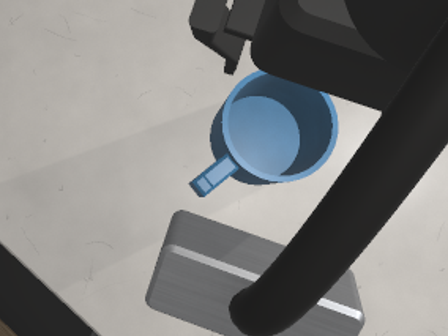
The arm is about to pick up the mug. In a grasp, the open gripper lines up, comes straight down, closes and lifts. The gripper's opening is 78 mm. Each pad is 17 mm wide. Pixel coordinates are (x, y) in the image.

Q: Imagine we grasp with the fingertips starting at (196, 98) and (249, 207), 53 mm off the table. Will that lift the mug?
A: Yes
